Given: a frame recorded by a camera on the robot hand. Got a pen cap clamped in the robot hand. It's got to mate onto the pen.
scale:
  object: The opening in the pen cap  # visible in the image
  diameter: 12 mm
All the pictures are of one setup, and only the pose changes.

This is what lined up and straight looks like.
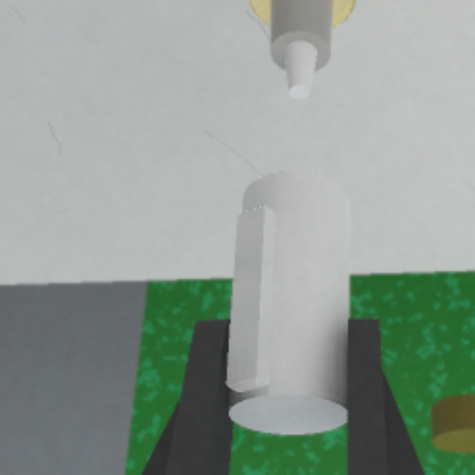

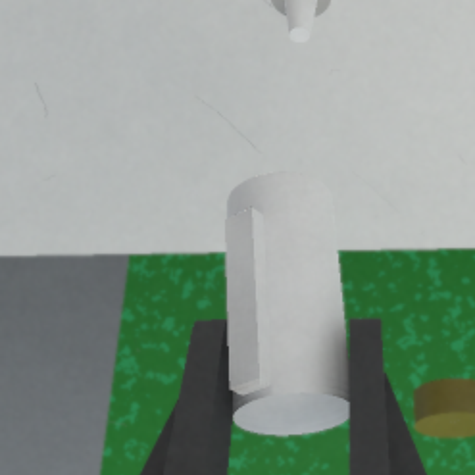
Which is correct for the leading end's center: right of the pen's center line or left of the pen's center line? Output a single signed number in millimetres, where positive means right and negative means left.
-2.1

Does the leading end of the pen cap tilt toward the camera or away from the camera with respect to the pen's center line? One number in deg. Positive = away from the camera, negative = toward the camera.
1.1
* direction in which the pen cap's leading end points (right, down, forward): [-0.08, -0.88, 0.47]
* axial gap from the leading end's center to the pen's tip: 26.8 mm

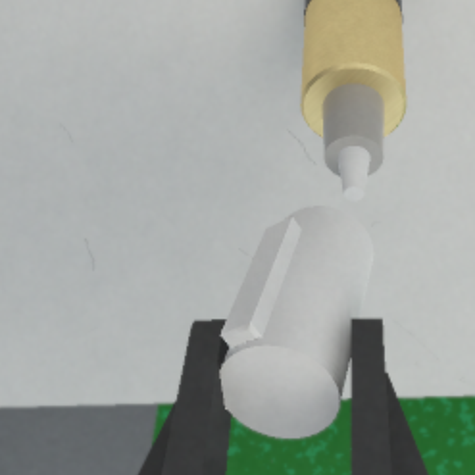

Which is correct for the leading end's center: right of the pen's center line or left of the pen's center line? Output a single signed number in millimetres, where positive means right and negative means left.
-4.6

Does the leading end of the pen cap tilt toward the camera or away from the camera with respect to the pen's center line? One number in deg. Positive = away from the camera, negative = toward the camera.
16.7
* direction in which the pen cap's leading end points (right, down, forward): [0.17, -0.58, 0.79]
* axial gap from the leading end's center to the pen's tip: 9.5 mm

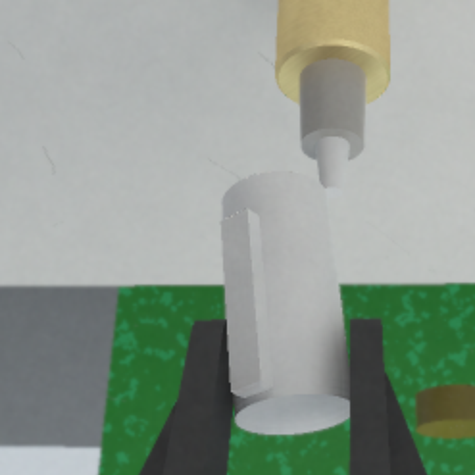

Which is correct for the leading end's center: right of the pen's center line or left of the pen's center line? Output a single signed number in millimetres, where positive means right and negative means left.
-8.5

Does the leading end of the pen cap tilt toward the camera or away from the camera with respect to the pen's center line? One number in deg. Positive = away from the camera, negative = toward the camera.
4.6
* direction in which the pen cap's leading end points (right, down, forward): [-0.11, -0.88, 0.45]
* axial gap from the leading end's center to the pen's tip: 2.7 mm

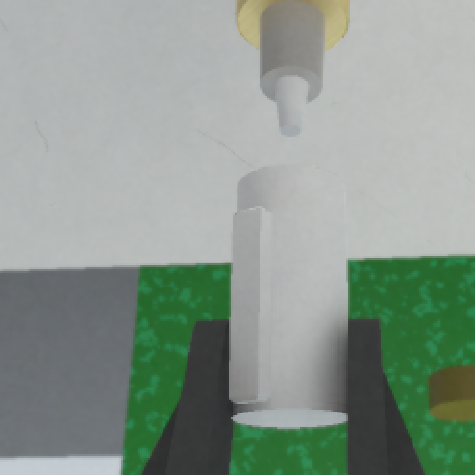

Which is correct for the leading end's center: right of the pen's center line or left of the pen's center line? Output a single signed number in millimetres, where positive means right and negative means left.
0.3

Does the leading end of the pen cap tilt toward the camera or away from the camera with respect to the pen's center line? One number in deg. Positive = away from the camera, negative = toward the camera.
-5.5
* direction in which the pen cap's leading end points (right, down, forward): [-0.01, -0.95, 0.30]
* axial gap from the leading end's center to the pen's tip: 12.0 mm
